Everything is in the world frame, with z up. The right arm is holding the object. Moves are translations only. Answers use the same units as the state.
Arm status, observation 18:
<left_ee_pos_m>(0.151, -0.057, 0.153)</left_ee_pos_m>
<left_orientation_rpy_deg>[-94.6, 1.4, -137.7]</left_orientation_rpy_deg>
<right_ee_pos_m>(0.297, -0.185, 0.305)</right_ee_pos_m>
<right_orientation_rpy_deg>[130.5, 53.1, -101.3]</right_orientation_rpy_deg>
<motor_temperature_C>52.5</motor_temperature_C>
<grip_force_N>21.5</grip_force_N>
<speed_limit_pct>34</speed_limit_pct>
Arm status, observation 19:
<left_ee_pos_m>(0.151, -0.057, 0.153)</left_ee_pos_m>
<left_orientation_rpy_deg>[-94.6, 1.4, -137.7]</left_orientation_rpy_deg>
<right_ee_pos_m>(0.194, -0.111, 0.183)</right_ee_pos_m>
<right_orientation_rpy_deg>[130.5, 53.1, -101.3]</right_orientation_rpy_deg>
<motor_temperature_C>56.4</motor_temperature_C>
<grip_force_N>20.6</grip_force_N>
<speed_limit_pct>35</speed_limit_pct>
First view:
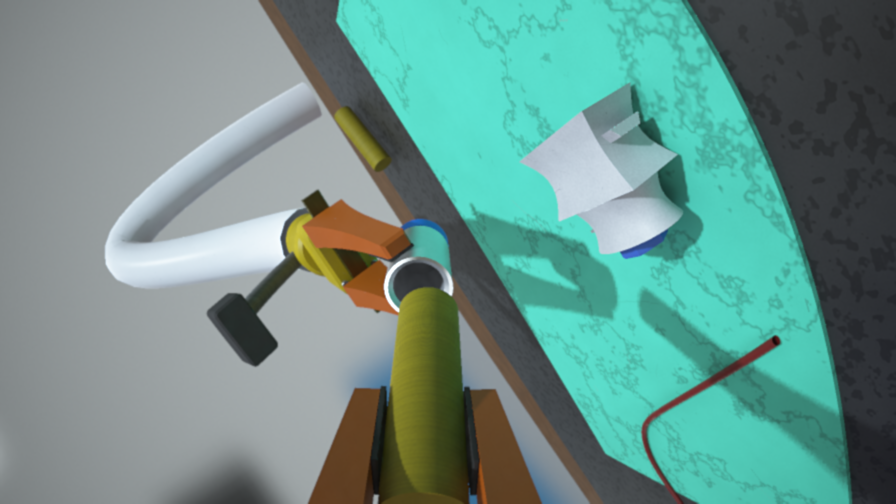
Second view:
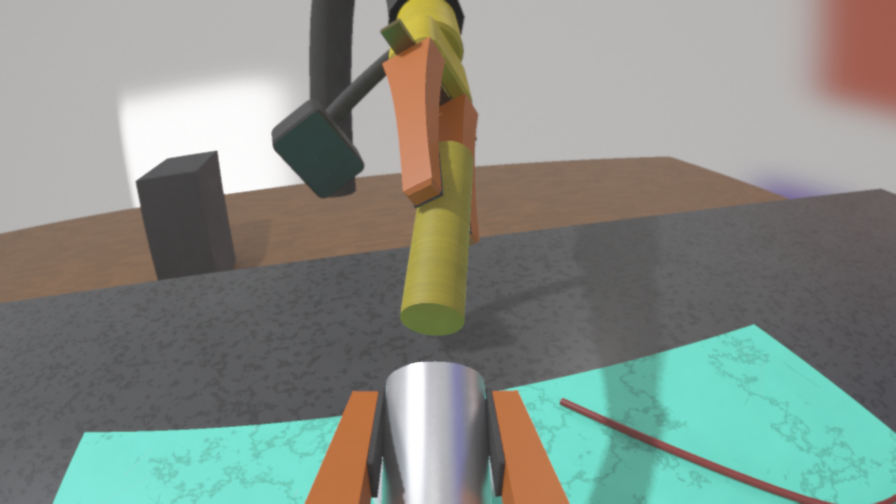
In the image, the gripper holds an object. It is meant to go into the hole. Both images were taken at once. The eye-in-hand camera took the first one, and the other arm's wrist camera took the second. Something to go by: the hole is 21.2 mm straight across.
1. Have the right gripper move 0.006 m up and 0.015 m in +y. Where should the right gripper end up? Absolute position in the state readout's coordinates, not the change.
(0.194, -0.096, 0.189)
